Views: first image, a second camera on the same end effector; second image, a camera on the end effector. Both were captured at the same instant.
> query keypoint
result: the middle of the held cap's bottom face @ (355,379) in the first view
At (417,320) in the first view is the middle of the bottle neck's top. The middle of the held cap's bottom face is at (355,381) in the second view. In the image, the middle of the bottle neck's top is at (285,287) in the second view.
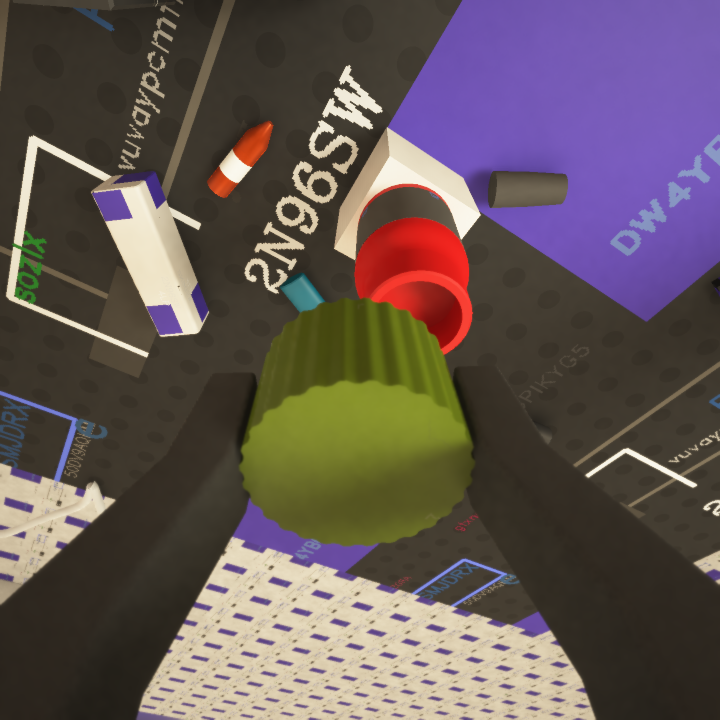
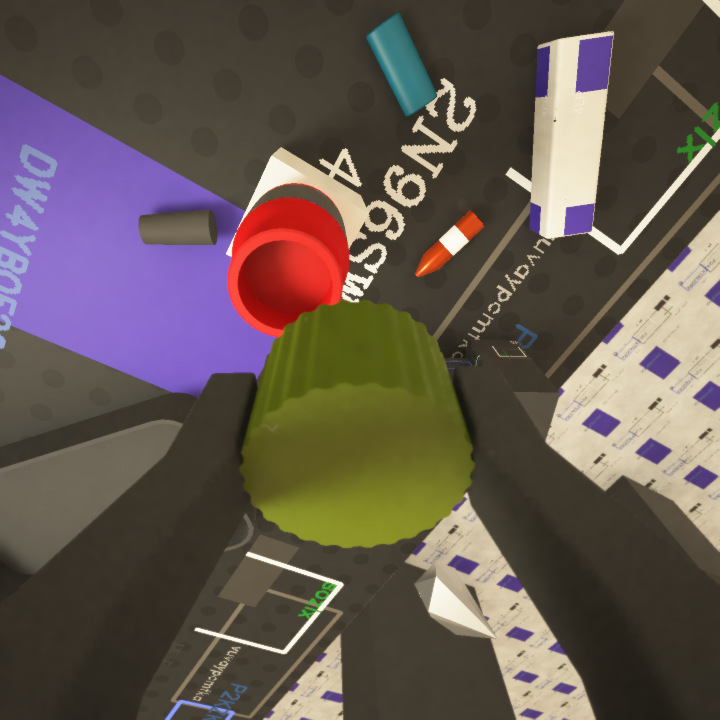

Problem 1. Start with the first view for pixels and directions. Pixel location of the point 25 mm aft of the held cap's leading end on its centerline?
(357,468)
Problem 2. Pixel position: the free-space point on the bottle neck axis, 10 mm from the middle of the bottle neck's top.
(420,342)
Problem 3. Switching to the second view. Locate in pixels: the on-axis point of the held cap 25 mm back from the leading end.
(357,470)
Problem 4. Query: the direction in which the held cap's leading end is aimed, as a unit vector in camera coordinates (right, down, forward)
[-0.02, -0.55, 0.83]
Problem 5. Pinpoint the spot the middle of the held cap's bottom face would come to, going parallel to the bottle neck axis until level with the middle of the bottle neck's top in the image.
(347,315)
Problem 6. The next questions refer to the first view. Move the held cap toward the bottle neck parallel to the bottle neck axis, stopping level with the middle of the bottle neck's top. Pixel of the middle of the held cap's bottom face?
(359,292)
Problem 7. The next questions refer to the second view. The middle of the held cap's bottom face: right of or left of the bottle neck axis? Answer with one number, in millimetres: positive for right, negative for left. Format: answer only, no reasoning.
16.8
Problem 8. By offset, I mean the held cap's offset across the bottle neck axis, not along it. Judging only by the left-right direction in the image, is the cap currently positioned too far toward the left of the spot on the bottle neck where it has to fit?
No
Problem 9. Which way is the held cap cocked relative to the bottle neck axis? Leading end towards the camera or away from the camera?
towards
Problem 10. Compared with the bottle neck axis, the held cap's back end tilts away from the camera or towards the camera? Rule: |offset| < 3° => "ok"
away
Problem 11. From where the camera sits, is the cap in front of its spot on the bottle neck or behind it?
behind
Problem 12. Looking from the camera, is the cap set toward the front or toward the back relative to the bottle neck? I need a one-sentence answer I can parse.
It is set toward the back.
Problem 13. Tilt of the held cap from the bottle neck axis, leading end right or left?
right
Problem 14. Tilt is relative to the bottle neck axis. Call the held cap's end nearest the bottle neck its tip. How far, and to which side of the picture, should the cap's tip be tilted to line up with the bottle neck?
2° to the left
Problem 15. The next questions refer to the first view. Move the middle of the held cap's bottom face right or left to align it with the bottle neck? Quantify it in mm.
right, 15.5 mm
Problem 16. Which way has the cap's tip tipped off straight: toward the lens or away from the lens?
Away from the lens, by 5°.
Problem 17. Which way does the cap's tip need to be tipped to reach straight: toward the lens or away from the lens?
Toward the lens, by 5°.
